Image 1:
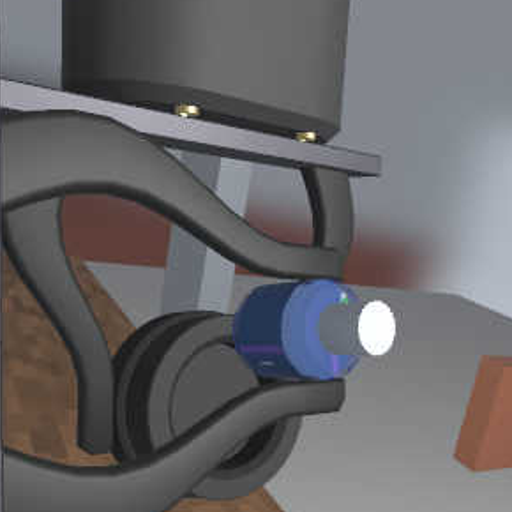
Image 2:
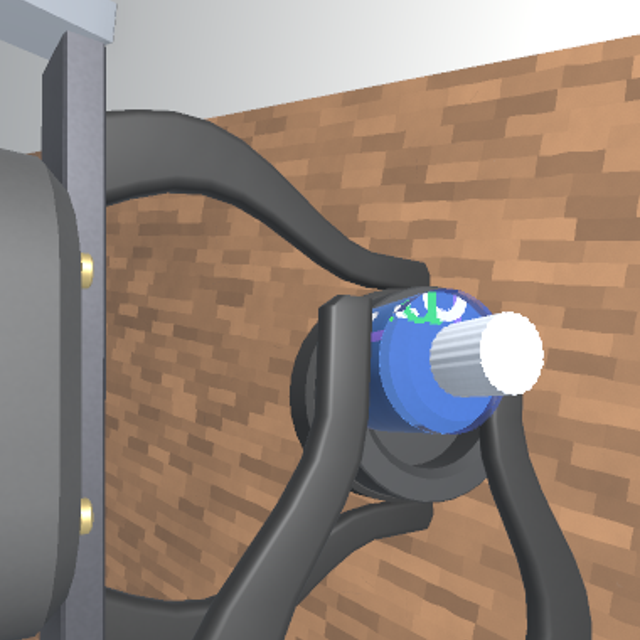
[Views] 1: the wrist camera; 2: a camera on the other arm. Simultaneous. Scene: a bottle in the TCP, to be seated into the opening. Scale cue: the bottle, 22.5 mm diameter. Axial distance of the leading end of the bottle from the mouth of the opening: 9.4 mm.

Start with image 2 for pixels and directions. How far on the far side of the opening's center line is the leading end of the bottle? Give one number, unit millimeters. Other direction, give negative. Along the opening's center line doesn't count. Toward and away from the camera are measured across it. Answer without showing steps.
-18.6
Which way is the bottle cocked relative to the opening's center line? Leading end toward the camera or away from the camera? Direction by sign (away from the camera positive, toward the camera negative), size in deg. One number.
0
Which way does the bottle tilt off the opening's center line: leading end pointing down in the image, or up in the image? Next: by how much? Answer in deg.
down, 1°
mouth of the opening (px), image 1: (233, 406)
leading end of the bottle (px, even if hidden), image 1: (266, 331)
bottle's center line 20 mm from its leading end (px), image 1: (320, 329)
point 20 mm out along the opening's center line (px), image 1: (282, 413)
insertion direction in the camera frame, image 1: [-0.68, 0.01, 0.73]
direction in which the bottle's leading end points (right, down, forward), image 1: [-0.69, 0.01, 0.73]
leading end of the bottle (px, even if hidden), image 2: (381, 370)
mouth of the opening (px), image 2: (437, 394)
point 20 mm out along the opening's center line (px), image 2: (496, 392)
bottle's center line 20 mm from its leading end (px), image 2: (441, 362)
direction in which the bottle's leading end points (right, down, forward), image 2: [-0.54, 0.04, 0.84]
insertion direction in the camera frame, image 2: [-0.53, 0.03, 0.84]
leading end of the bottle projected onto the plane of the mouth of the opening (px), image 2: (358, 373)
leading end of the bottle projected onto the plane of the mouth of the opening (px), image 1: (244, 331)
